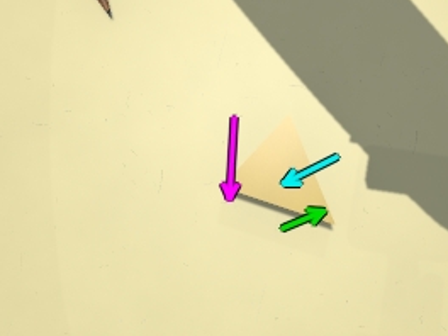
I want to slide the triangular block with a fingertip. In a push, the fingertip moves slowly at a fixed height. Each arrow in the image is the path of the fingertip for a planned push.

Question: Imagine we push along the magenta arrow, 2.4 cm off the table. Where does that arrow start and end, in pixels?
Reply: From [234, 118] to [229, 198]

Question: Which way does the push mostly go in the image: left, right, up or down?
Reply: down

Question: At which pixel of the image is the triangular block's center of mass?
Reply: [282, 175]

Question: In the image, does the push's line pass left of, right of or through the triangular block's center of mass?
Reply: Left of it

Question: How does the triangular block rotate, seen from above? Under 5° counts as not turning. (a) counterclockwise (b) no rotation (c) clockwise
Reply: a
